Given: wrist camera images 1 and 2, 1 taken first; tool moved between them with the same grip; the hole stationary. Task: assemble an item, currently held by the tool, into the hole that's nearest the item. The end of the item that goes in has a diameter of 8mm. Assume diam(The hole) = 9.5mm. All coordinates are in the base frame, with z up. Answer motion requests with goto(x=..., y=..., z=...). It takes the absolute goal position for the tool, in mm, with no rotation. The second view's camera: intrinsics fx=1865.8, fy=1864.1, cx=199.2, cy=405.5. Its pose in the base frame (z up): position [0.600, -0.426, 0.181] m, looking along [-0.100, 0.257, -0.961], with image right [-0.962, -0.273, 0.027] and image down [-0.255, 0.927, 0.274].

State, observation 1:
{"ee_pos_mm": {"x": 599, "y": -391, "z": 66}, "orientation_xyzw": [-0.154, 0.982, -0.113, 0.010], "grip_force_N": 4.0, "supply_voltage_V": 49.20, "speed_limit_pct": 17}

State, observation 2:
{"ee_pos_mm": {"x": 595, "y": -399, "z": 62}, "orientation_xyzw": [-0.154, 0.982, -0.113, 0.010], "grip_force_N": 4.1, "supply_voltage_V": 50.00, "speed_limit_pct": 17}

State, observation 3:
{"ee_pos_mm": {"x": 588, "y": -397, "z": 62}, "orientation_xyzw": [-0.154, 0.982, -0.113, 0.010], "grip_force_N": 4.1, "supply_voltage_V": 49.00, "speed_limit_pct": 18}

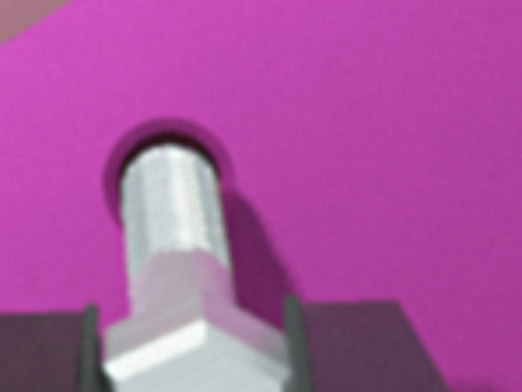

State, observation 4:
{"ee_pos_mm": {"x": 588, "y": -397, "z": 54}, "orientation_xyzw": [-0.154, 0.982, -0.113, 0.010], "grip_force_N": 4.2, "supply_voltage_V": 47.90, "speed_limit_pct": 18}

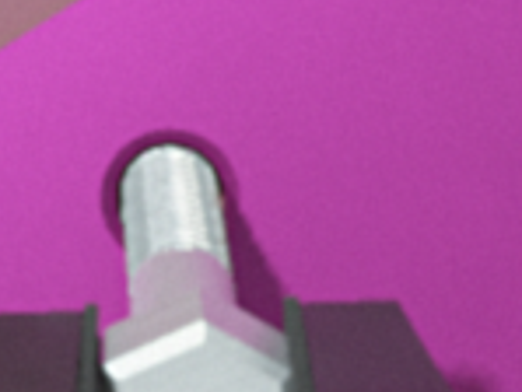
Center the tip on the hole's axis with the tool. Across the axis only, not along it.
goto(x=588, y=-396, z=54)

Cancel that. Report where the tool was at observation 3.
{"x": 588, "y": -397, "z": 62}

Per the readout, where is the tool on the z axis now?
54
